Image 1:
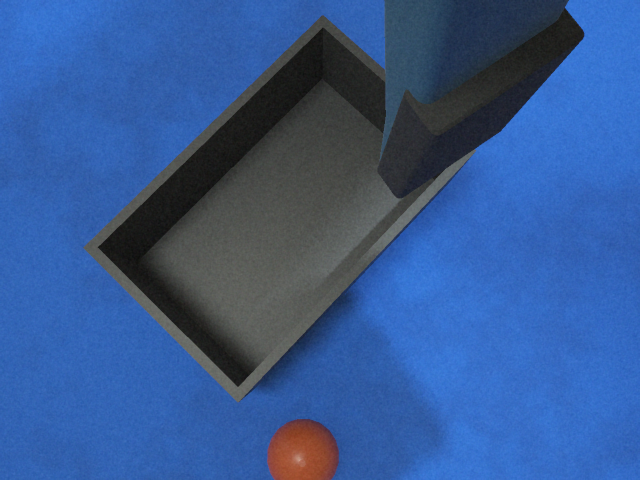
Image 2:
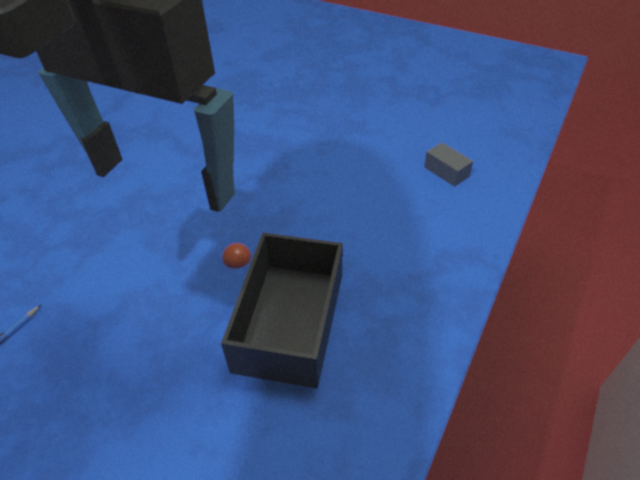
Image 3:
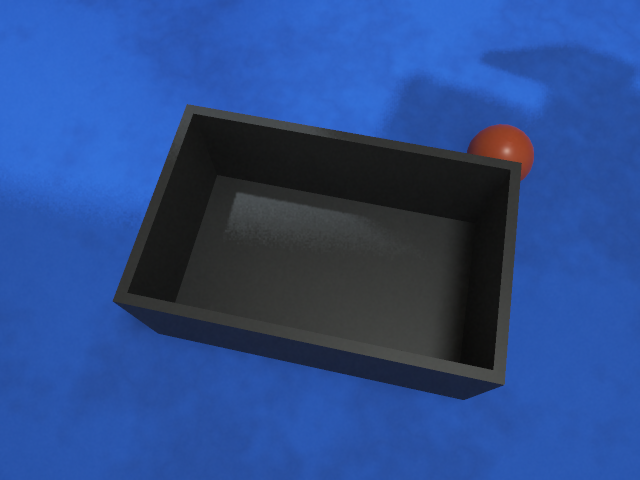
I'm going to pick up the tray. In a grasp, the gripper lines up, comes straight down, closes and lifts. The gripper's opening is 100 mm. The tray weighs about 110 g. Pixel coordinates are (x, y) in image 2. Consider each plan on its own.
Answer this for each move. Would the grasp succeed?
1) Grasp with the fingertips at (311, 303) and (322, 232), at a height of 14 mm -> Yes.
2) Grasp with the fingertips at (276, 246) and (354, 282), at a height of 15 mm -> No.
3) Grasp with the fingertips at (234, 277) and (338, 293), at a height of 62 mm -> No.
